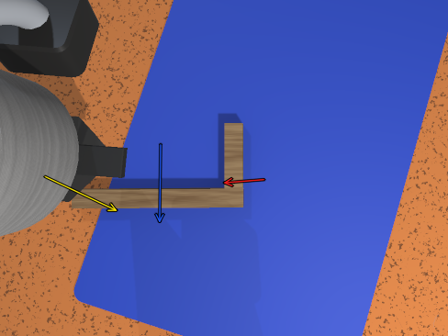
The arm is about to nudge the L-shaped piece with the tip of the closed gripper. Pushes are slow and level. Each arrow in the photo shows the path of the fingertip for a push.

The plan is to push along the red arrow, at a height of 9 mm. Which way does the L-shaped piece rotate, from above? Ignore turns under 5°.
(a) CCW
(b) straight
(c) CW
b
